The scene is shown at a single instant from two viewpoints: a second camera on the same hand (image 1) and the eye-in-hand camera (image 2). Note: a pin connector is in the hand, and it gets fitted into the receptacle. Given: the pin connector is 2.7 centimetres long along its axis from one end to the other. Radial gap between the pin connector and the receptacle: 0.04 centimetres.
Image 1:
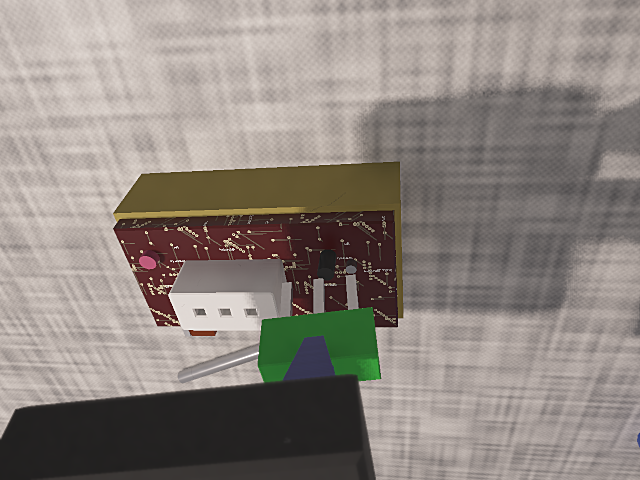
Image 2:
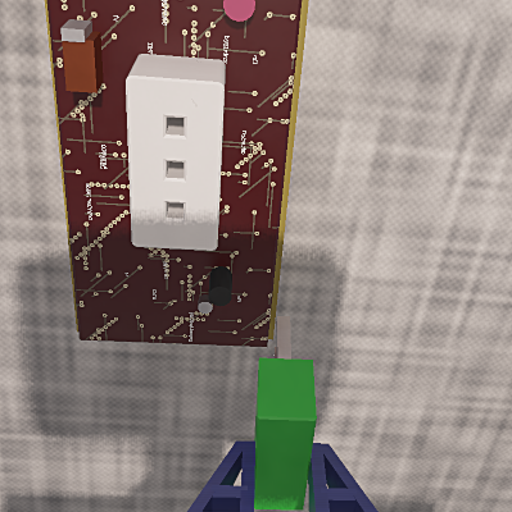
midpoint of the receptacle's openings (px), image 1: [225, 313]
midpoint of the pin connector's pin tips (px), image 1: [319, 282]
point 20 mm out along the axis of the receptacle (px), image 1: [206, 367]
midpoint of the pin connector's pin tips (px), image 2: [280, 351]
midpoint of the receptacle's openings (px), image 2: [174, 171]
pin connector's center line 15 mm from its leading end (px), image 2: [281, 410]
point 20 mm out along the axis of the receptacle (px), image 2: [164, 222]
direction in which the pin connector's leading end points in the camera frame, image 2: [-0.01, -0.64, 0.77]
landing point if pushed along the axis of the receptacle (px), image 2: [278, 322]
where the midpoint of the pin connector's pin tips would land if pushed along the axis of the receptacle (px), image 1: [323, 257]
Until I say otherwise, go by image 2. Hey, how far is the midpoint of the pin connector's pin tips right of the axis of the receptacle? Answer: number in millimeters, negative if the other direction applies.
20.2
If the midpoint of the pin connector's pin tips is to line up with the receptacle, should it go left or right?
left
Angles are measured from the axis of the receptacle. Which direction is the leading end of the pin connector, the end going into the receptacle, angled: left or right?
right
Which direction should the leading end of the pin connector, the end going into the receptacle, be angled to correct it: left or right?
left
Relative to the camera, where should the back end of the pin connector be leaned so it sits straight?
Toward the camera
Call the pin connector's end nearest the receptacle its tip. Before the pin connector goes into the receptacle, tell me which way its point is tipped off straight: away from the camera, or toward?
Toward
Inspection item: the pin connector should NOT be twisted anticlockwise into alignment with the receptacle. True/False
True
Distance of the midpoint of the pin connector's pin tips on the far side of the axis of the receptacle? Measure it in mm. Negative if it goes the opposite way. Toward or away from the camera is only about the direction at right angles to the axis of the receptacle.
32.8
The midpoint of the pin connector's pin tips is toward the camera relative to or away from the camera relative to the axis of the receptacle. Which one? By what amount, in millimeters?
32.8 mm away
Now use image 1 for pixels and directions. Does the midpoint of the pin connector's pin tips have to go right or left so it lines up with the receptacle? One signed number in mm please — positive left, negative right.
22.5
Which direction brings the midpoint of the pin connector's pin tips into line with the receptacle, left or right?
left
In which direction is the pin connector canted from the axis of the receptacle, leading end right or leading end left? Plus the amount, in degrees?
7.0° left
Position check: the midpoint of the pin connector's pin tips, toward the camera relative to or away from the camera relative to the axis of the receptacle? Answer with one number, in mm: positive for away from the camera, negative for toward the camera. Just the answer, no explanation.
-31.2
